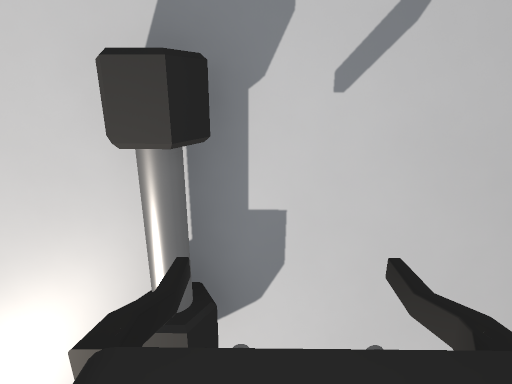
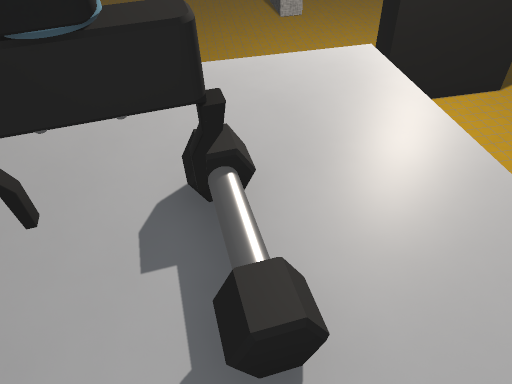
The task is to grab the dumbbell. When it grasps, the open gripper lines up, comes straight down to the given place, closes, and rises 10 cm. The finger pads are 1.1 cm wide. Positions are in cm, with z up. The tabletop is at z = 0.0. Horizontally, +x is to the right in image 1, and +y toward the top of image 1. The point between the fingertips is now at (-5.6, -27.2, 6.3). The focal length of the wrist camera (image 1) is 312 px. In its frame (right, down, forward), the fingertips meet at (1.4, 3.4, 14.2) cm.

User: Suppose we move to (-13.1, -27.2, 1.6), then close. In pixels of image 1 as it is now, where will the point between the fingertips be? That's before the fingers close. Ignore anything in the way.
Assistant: (157, 223)

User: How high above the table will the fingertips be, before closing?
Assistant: 1.6 cm

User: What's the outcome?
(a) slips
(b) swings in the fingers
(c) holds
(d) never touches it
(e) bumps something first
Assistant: c

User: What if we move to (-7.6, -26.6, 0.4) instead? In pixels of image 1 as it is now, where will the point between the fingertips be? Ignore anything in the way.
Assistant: (249, 207)

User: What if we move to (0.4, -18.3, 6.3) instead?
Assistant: (465, 52)

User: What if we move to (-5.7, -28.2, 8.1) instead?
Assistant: (287, 311)

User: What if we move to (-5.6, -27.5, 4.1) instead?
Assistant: (284, 248)

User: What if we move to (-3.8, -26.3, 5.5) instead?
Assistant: (325, 241)

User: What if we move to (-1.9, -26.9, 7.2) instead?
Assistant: (378, 274)

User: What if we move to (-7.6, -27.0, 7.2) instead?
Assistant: (243, 274)

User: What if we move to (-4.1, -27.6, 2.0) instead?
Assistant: (308, 233)
